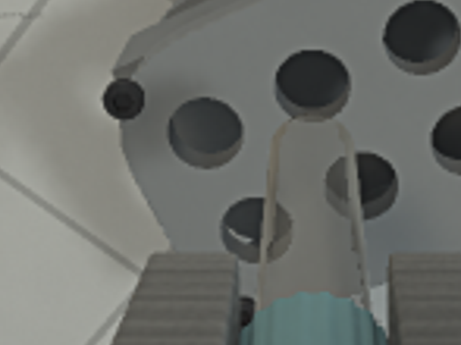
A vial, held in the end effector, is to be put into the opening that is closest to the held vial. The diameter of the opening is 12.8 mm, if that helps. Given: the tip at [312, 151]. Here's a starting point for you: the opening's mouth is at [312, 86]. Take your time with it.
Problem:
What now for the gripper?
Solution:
It's lined up and straight, so guide it straight in.
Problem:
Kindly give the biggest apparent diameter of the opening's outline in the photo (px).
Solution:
77 px
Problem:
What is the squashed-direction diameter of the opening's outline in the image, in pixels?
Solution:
73 px
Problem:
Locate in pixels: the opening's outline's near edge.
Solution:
[312, 49]
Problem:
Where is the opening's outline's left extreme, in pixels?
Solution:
[273, 86]
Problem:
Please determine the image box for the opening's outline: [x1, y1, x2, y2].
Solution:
[274, 49, 350, 122]
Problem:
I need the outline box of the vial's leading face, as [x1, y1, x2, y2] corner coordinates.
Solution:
[273, 114, 350, 186]
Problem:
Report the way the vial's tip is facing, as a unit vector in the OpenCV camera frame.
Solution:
[0.00, -0.34, 0.94]
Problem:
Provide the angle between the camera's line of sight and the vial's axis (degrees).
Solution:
21.0°
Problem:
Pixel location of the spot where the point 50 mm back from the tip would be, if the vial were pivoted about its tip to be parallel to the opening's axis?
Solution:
[311, 329]
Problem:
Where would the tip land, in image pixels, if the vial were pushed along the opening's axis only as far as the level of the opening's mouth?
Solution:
[312, 86]
